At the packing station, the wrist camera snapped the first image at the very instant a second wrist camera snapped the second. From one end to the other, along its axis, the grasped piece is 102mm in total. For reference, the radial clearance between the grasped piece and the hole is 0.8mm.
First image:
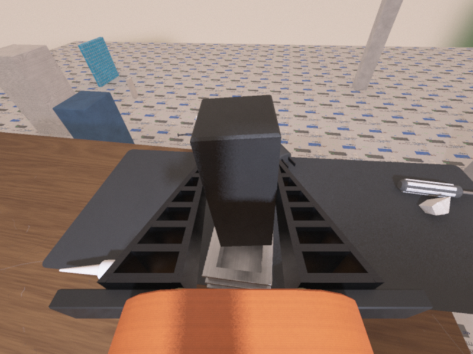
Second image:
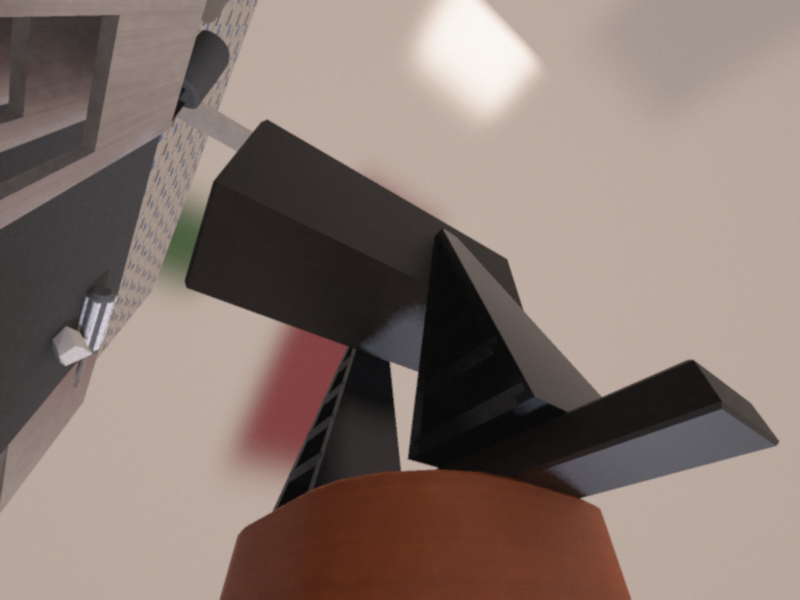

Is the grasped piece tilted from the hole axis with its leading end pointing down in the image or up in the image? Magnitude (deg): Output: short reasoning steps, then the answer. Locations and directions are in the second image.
Leading end at (223, 199)
50 mm back along its center line: (372, 269)
If it were straight, that would be at (369, 273)
The difference has a component of 4.5 px up in the image
At about 2.85 px/mm, that's 4.5 / 2.85 = 1.6 mm
Its rear end leans asin(1.6 / 50) = 2° that way, so its leading end points down in the image
Final answer: 2° down

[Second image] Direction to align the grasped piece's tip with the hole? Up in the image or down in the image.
Up

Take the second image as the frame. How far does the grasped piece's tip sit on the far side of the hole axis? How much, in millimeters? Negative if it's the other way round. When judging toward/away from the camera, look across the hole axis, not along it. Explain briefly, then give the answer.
The second image: leading end at (223, 199), hole at (55, 105)
The first image: leading end at (245, 224), hole at (241, 248)
Let g be the gap along the axis, d the offset away from the second image's camera, and s the offset downward in the second image
s ≈ 2.0 mm
In the second image it looks 37.5 mm out along the axis: 0.91 g + 0.41 d = 37.5
In the first image it looks 4.6 mm across the axis (right is positive): 0.66 d + 0.75 s = 4.6
Solving: g = 39.1 mm, d = 4.7 mm
Final answer: 4.7

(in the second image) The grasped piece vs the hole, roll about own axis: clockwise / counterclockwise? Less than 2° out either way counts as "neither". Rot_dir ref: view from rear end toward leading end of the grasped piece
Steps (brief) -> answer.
Across its leading end, its midline runs from (209, 242) to (240, 147)
Matched to the hole, that would run from (206, 246) to (243, 144)
So it's rolled about 8° counterclockwise
Final answer: Counterclockwise

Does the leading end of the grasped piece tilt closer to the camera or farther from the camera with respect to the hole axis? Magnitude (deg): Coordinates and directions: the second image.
1° farther
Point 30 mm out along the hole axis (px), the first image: (240, 232)
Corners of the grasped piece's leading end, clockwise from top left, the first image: (224, 206), (266, 205), (270, 244), (222, 245)
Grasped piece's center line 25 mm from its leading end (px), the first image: (244, 206)
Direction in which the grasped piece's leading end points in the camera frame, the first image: [0.07, 0.71, 0.70]
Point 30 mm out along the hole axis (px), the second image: (190, 174)
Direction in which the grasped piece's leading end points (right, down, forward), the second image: [-0.84, -0.39, -0.39]
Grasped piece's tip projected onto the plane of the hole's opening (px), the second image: (61, 118)
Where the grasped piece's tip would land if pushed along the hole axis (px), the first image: (246, 245)
